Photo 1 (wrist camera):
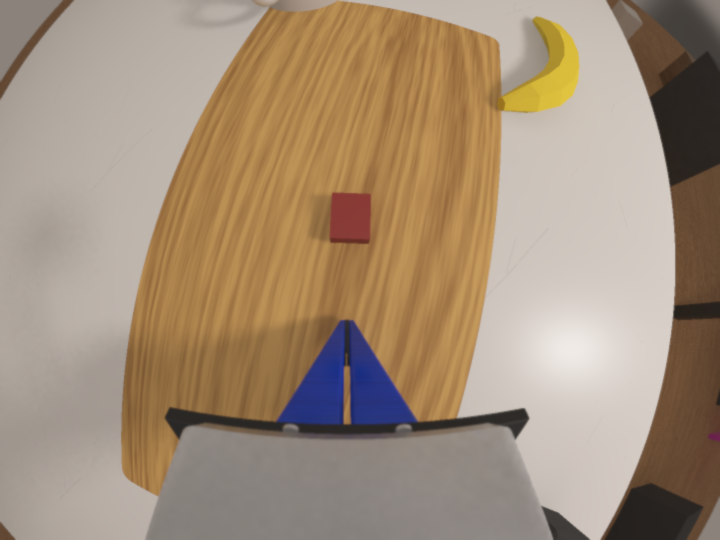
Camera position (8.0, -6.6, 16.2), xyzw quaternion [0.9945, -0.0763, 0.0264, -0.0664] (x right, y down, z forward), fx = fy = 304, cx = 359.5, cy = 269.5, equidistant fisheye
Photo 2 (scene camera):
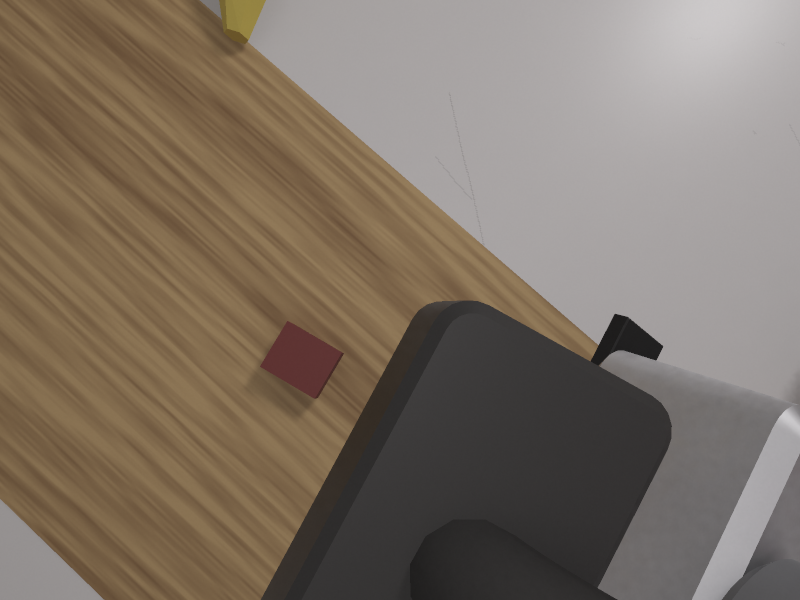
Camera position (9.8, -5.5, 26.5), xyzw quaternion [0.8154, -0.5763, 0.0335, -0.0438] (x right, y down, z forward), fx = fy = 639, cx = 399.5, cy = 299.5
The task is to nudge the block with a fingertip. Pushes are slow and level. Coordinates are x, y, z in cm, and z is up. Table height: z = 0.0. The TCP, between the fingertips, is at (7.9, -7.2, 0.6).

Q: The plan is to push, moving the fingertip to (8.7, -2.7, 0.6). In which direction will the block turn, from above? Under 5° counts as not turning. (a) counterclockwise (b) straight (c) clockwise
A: b

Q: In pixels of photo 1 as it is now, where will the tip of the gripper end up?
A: (349, 234)

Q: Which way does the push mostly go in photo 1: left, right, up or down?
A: up

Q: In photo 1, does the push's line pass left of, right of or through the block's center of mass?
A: Through it

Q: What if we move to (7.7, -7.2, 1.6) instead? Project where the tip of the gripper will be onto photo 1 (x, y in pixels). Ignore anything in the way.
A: (342, 325)

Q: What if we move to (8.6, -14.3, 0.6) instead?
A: (379, 447)

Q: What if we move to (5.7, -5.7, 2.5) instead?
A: (293, 299)
